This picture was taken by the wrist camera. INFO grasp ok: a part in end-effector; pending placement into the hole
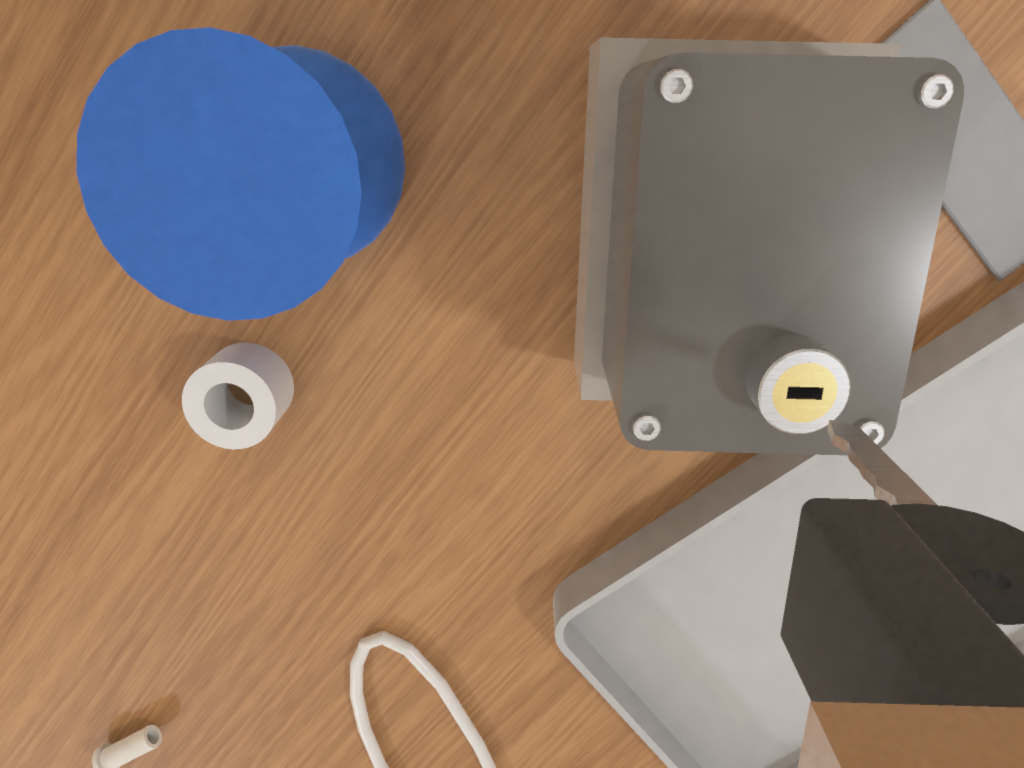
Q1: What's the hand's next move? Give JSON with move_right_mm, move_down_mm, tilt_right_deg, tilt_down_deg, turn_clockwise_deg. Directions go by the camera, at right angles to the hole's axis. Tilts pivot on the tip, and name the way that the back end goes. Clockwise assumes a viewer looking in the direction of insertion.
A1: {"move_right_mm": -0.1, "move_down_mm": -0.3, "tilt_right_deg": 0, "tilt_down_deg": 0, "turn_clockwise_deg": 0}
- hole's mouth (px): [804, 393]
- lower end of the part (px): [833, 425]
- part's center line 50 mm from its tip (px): [999, 601]
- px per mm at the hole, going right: 5.3
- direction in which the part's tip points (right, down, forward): [0.02, -0.34, 0.94]
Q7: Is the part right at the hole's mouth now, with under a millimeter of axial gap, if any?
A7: no
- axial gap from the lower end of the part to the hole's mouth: 14.6 mm
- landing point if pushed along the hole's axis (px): [805, 394]
